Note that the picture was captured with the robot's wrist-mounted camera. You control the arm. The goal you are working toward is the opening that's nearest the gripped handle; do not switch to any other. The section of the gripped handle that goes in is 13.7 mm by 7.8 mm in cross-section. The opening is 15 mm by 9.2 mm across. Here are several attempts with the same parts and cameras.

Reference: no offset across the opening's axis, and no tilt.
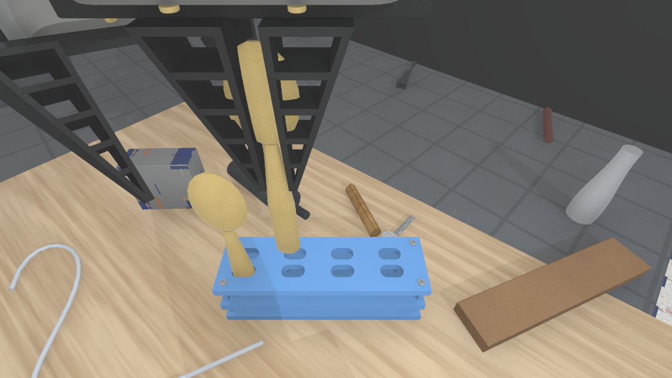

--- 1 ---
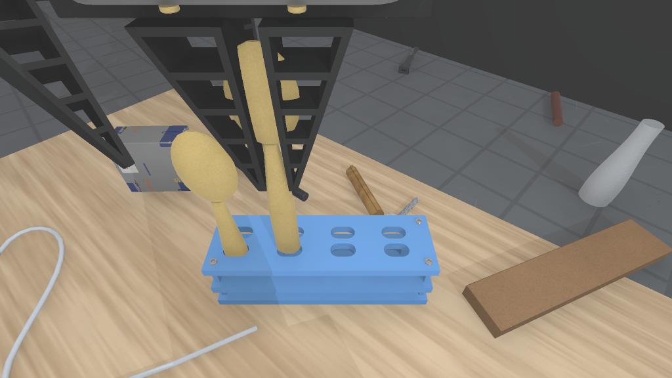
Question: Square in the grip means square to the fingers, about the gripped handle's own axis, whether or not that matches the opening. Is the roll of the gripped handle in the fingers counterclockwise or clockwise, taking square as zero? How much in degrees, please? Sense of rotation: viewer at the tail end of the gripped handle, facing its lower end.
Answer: 0 degrees
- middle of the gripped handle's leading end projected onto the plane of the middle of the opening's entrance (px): [289, 250]
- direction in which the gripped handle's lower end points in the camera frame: [0.00, 0.72, 0.70]
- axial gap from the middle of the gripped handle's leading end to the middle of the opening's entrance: 0 mm
